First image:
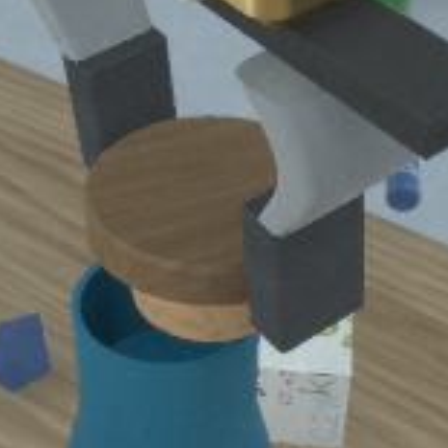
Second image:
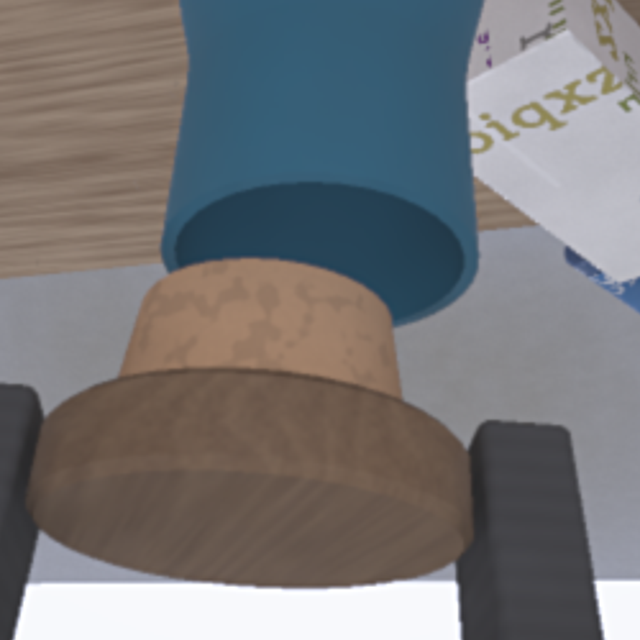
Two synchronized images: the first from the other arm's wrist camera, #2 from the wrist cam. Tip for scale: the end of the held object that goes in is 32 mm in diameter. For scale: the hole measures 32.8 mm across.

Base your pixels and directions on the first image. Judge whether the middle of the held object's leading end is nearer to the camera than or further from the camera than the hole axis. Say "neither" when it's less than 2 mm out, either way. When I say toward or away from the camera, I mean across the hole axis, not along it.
neither
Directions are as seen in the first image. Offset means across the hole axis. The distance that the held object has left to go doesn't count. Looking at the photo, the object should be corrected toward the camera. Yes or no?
No
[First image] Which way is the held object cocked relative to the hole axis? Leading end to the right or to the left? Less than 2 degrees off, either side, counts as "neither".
neither
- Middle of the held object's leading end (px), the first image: (210, 286)
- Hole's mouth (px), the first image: (166, 301)
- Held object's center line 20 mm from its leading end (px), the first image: (211, 202)
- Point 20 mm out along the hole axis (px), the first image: (164, 219)
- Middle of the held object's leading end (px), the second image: (266, 323)
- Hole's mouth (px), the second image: (318, 264)
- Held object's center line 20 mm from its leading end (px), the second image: (251, 498)
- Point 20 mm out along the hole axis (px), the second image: (311, 437)
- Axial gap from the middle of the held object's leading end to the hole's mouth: 5 mm
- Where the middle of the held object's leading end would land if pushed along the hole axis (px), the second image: (269, 288)
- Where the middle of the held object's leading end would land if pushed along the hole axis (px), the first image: (210, 304)
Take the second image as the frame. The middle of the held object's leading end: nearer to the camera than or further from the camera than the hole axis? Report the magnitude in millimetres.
Further, 6 mm
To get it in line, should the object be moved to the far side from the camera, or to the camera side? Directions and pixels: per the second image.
To the camera side, 6 mm.
